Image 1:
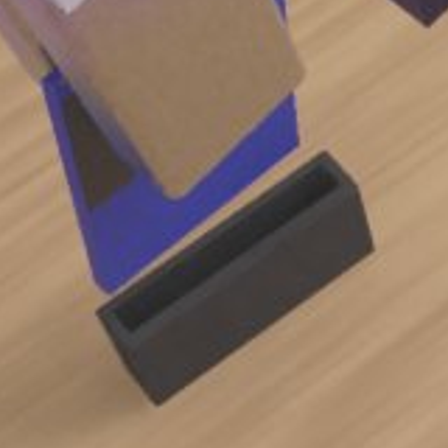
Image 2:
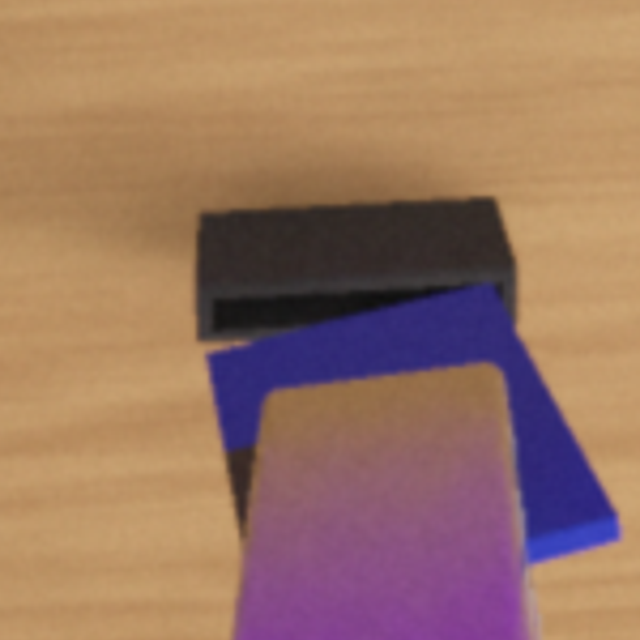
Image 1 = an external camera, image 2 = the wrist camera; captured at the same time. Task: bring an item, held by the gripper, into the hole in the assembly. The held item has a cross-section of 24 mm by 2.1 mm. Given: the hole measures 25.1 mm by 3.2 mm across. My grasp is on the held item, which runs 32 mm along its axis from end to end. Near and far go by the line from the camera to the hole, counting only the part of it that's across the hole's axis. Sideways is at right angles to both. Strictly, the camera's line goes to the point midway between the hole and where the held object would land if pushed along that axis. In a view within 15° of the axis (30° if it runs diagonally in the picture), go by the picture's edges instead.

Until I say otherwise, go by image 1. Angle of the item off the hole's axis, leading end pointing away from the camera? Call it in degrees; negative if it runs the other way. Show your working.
Leading end at [199, 214]
10 mm back along its center line: [188, 154]
If it were straight, that would be at [178, 162]
The difference has a component of 4.2 px further from the camera
At about 9.37 px/mm, that's 4.2 / 9.37 = 0.4 mm
Its rear end leans asin(0.4 / 10) = 2° that way, so its leading end points nearer to the camera
So: -2

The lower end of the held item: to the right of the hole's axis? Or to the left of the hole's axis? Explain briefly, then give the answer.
Leading end at [199, 214], hole at [227, 247]
Gap along the axis ≈ 5.8 mm
Pushed straight in, it lands at [211, 241]
Its miss has a component of 13.6 px to the left
Scale that way ≈ 10.39 px/mm
Offset = 13.6 / 10.39 = 1.3 mm
So: Left

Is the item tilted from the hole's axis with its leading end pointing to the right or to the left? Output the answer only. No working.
Left

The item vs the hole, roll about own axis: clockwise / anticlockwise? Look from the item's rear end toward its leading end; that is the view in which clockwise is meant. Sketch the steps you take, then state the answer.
Across its leading end, its midline runs from [102, 290] to [292, 140]
Matched to the hole, that would run from [91, 279] to [303, 151]
So it's rolled about 8° anticlockwise
So: Anticlockwise

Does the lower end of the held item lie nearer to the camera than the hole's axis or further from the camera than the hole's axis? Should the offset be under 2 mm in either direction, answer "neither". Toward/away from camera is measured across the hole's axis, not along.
neither

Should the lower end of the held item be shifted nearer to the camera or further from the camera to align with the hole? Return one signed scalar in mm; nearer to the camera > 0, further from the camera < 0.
1.2
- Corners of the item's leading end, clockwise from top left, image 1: [94, 284], [285, 134], [300, 147], [109, 297]
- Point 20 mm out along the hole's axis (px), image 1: [186, 144]
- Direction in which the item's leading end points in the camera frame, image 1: [-0.05, 0.53, 0.85]
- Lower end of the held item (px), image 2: [351, 327]
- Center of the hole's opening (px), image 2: [358, 307]
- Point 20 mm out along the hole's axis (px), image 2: [375, 444]
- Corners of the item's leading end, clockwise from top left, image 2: [204, 352], [490, 281], [493, 303], [209, 374]
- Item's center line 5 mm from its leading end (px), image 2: [362, 359]
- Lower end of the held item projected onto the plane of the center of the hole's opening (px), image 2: [347, 292]

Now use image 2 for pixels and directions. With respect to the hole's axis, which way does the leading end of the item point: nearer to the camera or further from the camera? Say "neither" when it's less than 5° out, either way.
neither
